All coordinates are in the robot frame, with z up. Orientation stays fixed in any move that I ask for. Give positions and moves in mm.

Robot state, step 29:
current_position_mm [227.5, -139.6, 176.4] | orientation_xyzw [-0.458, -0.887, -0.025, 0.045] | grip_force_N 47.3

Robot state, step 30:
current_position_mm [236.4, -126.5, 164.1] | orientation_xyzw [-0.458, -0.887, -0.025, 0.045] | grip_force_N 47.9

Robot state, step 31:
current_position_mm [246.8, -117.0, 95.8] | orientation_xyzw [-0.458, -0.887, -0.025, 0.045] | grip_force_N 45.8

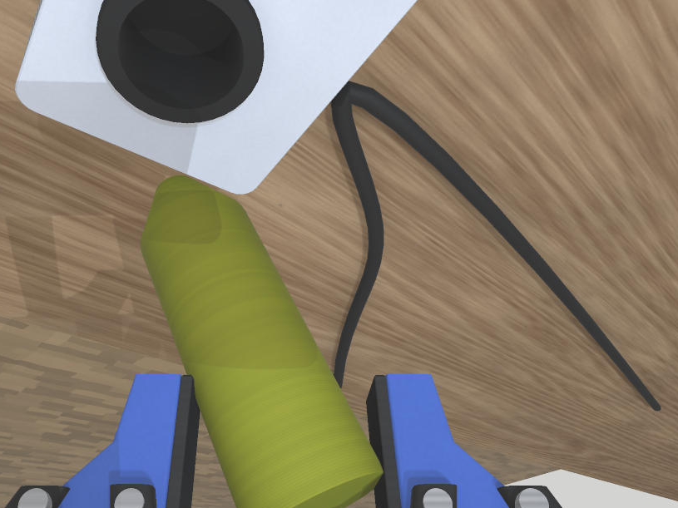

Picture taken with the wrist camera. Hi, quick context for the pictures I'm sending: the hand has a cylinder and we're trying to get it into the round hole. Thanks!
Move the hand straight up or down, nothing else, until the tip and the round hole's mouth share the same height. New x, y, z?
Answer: [246.8, -117.0, 86.4]

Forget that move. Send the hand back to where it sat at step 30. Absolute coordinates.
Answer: [236.4, -126.5, 164.1]

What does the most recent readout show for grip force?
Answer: 45.8 N

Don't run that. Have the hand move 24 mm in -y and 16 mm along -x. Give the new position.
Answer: [230.8, -141.0, 95.8]
